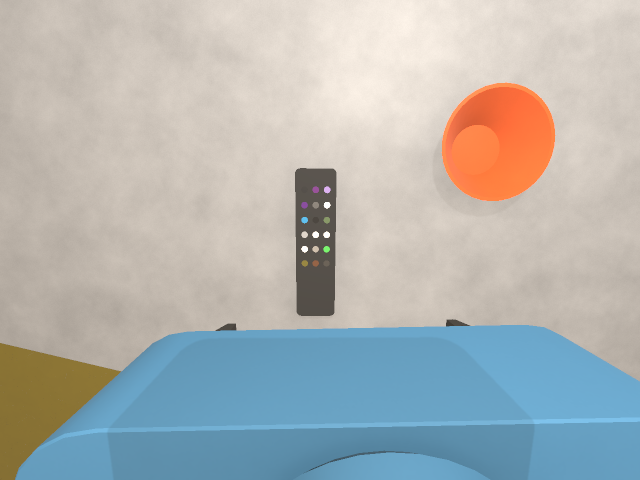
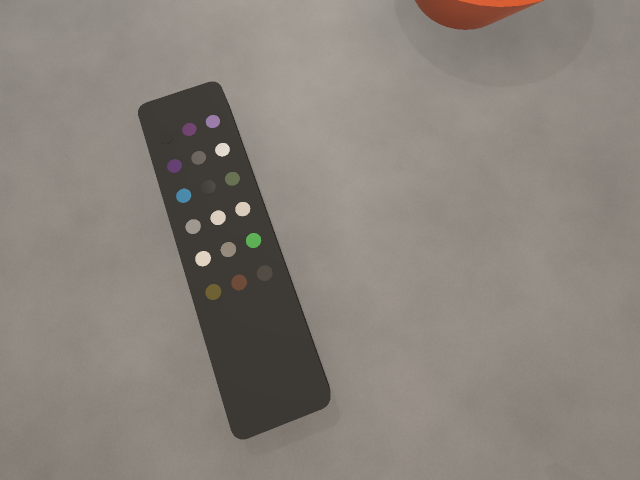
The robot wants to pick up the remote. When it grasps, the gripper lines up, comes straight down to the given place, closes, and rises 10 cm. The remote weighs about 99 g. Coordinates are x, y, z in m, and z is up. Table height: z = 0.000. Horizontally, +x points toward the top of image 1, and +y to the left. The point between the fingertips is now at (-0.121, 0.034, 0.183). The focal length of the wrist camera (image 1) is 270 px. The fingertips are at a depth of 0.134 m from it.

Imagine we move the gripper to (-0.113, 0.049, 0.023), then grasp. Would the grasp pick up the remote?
No.
